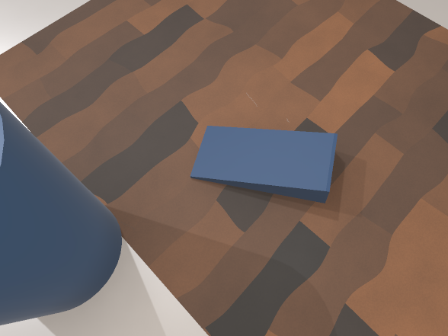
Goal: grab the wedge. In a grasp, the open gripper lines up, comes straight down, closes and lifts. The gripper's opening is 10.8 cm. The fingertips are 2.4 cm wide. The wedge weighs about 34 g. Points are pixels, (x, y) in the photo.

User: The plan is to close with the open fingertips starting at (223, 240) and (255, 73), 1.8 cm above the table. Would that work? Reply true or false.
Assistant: false
